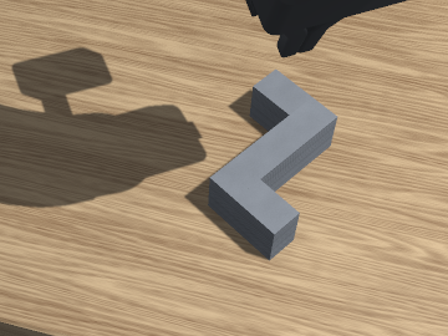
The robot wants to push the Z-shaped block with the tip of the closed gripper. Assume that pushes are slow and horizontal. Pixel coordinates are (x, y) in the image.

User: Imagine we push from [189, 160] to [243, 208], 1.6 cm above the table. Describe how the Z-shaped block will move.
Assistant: It slides, and turns counterclockwise by about 30° (seen from above).
